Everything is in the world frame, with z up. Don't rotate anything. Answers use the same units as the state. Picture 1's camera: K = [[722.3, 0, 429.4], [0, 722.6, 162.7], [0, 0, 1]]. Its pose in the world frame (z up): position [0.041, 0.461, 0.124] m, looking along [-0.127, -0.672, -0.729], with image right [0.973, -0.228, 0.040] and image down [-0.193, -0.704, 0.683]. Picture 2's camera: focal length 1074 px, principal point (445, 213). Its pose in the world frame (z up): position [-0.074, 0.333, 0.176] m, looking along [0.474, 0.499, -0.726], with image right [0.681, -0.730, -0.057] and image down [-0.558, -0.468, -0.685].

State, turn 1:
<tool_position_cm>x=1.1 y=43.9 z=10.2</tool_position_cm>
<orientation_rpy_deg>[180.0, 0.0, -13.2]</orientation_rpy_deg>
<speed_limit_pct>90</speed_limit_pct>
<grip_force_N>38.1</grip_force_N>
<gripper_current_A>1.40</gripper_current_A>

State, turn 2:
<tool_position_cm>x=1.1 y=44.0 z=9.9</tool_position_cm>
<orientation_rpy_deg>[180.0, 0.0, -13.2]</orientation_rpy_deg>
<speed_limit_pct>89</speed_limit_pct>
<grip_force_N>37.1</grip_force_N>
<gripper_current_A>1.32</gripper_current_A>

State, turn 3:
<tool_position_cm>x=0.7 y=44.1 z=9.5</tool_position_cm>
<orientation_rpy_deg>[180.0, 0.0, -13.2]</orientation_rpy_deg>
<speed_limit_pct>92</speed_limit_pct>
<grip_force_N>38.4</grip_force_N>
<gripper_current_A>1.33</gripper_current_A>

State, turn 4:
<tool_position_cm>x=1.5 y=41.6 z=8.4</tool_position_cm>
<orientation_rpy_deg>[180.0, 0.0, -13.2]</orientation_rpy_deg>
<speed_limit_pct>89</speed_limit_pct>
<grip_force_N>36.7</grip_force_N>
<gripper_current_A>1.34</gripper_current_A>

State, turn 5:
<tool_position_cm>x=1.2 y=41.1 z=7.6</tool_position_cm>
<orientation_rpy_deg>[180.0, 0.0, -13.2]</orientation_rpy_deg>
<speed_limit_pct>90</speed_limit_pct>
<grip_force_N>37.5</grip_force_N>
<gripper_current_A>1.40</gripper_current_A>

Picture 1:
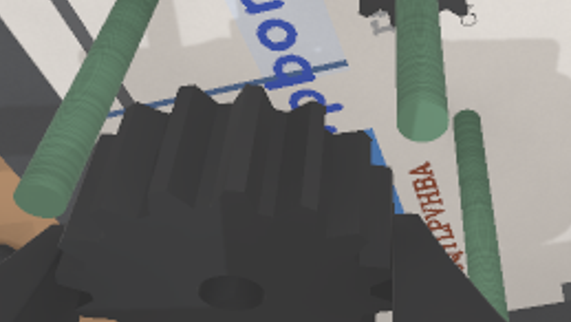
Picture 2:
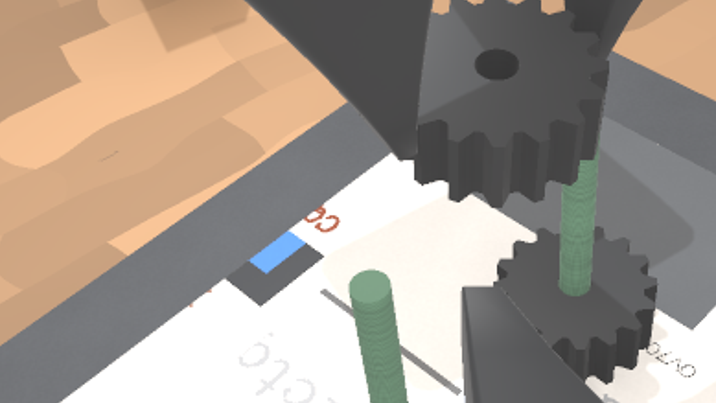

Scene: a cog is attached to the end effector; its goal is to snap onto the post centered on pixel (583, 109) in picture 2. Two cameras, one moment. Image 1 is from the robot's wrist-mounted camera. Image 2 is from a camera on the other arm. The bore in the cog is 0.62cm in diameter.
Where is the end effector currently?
x=1.2 y=41.1 z=7.6
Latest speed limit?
90%
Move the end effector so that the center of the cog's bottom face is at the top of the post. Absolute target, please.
x=3.1 y=40.9 z=6.8
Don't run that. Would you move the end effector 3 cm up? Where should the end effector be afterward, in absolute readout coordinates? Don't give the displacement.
x=1.2 y=41.1 z=10.6
